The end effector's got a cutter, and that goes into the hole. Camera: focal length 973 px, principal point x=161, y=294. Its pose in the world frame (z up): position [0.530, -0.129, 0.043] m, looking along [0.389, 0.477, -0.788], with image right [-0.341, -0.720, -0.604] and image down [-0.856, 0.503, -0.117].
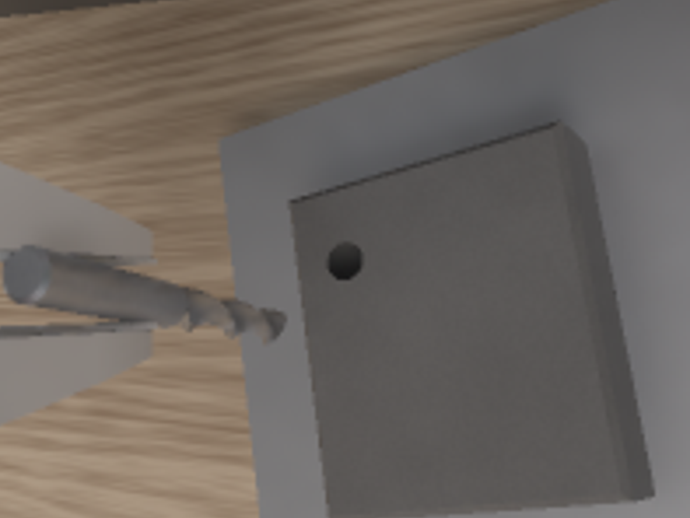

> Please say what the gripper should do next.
Swing the cutter's back end 10° farther from the camera, pivoting on its leading end. Shift the cutter 12.6 mm up in the image and 9.6 mm farther from the camera. Then slide it straight in.

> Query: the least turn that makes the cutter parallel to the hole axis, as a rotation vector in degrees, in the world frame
[-9, 6, 0]

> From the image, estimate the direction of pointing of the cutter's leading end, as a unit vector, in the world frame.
[0.10, 0.15, -0.98]
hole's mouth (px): x=344, y=261
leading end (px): x=274, y=328
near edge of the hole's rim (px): x=362, y=265
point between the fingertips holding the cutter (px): x=134, y=293
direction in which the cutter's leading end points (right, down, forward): [0.45, 0.11, 0.89]
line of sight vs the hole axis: 28°
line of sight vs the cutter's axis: 21°
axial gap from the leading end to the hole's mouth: 33.0 mm
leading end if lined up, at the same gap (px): x=240, y=228
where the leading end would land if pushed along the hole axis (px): x=376, y=346
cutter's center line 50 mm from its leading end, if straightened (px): x=11, y=283
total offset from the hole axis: 15.8 mm
